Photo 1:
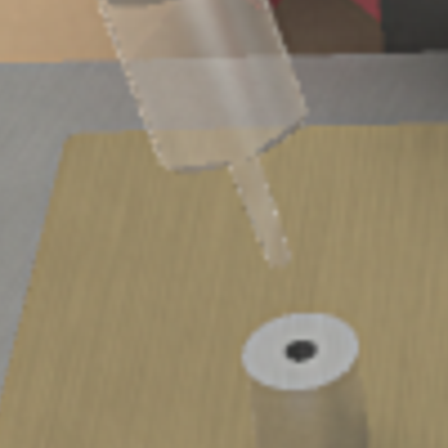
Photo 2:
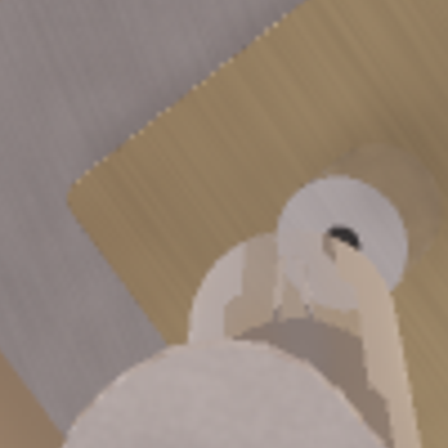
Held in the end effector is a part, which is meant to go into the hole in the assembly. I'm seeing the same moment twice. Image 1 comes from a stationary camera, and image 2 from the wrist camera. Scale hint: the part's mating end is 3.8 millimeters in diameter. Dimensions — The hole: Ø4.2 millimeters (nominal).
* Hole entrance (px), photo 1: (300, 350)
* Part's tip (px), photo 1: (280, 261)
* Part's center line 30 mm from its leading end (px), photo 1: (199, 43)
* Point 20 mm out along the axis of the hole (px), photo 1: (283, 226)
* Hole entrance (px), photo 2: (341, 244)
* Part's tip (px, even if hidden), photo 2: (291, 270)
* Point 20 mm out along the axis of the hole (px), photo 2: (283, 299)
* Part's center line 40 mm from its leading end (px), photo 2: (296, 423)
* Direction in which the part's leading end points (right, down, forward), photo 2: [0.00, -0.45, 0.89]
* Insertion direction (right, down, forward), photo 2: [0.31, -0.42, 0.85]
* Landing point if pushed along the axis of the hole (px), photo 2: (336, 228)
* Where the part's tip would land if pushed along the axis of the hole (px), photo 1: (294, 359)

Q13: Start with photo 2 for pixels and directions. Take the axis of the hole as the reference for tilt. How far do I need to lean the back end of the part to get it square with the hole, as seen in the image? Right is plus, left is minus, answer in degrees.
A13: -18°

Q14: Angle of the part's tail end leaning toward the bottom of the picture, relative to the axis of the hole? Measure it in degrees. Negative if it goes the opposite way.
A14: 1

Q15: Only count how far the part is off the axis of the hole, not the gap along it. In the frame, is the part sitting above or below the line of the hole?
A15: Above
